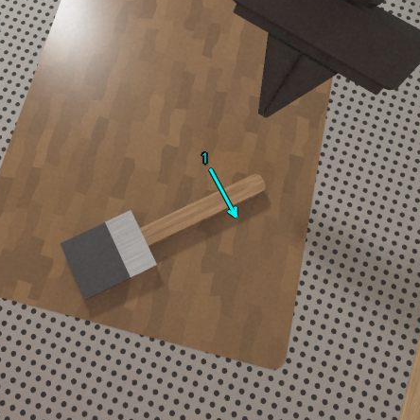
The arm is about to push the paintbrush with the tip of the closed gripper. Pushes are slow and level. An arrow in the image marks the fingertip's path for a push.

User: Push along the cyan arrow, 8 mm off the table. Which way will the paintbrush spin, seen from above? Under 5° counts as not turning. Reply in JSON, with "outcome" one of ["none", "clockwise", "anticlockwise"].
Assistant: {"outcome": "clockwise"}

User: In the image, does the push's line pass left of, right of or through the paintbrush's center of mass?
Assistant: Right of it

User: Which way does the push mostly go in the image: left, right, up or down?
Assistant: down

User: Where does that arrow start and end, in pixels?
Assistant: From [210, 169] to [235, 216]
